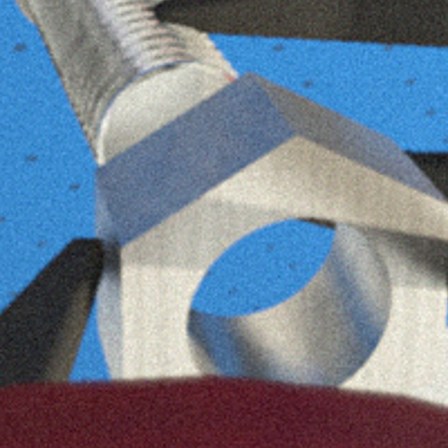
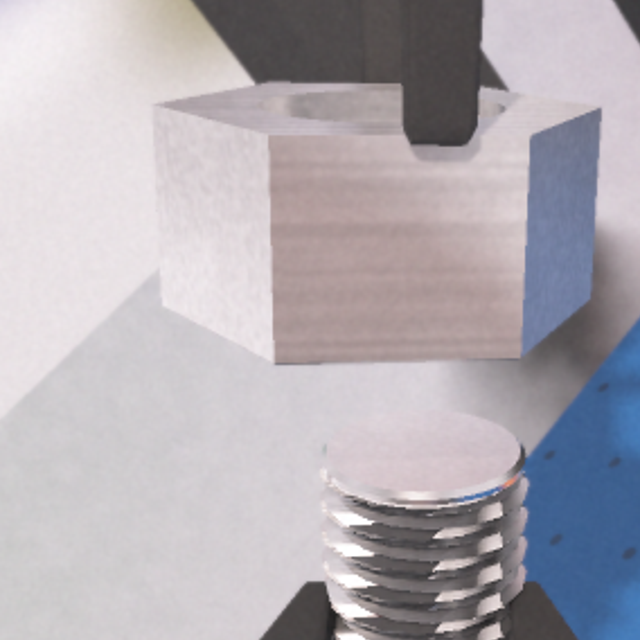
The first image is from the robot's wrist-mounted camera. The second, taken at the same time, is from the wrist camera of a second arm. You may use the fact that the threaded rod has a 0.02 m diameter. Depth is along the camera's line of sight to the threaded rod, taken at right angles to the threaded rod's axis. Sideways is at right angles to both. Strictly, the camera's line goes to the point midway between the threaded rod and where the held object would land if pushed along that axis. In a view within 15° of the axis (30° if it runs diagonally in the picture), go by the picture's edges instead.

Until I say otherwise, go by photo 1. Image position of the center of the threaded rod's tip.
x=181, y=141
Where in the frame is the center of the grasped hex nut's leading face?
x=246, y=231
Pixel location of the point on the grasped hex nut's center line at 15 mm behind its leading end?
x=285, y=304
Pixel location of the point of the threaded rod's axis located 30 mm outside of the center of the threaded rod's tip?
x=259, y=273
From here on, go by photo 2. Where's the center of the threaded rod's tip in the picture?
x=423, y=448
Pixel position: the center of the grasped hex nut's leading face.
x=381, y=305
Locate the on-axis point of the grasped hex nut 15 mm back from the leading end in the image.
x=382, y=130
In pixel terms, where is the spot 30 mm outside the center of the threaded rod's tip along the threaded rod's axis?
x=422, y=126
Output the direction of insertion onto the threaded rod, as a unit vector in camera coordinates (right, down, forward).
[-0.01, 0.93, 0.37]
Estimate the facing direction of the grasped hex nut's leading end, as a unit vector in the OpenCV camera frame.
[-0.02, 0.95, 0.32]
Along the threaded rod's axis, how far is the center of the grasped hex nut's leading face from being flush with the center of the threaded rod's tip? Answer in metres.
0.0153 m
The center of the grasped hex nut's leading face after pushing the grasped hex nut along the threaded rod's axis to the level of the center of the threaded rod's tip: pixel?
x=383, y=465
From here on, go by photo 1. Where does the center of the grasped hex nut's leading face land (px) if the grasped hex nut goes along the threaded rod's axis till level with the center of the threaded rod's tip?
x=208, y=169
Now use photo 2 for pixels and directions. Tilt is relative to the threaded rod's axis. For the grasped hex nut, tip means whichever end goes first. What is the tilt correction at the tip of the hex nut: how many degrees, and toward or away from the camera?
2° away from the camera
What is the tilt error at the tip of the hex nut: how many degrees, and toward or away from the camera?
2° toward the camera
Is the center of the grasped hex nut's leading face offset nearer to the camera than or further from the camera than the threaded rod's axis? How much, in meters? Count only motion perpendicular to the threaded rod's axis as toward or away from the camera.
nearer, 0.0036 m
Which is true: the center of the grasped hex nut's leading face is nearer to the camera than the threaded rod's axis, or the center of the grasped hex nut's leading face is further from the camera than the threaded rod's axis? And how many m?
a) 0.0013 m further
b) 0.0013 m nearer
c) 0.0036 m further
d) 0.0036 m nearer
d
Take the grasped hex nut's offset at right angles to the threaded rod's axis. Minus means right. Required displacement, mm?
-3.7 mm
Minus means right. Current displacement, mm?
3.7 mm
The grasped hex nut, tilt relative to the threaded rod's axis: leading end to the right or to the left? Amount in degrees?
left, 1°
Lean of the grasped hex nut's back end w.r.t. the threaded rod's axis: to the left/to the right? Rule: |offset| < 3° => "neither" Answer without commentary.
neither
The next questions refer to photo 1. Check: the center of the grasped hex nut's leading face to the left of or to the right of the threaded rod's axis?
right
